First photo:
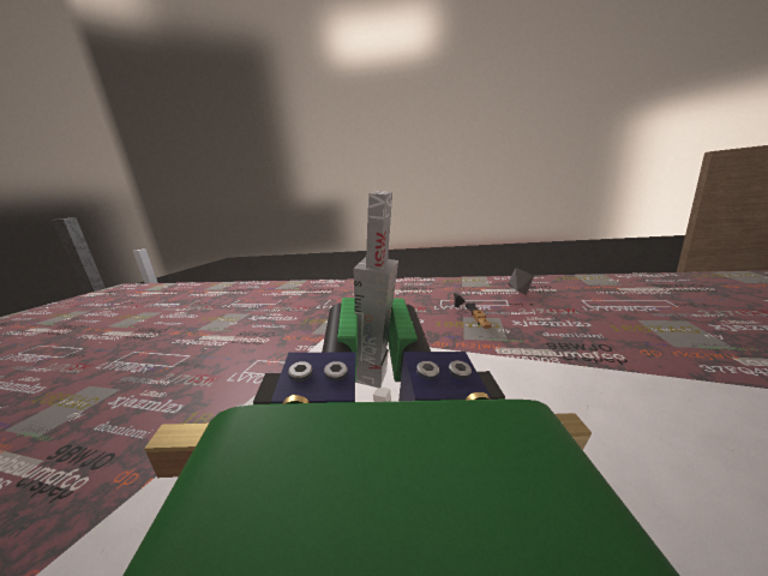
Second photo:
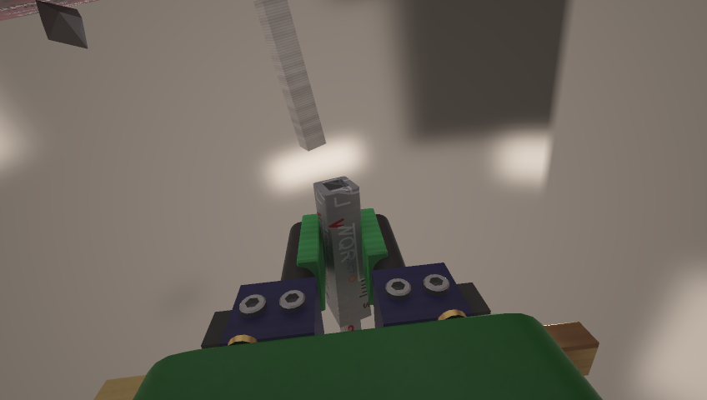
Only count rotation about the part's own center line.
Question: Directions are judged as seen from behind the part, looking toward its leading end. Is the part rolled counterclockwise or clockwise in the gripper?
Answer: clockwise

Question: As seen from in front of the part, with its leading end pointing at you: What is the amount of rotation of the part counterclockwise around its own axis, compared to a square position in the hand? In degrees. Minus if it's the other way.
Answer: 19

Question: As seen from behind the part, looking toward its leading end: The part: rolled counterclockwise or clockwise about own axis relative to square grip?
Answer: clockwise
